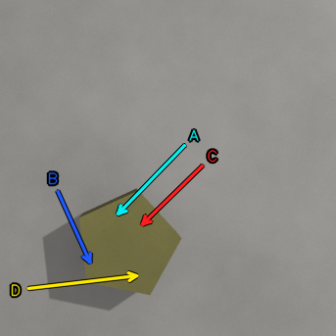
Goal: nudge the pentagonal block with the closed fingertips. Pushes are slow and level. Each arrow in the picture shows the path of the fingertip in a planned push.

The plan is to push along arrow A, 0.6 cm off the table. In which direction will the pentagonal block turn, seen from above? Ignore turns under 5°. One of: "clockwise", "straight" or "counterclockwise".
counterclockwise
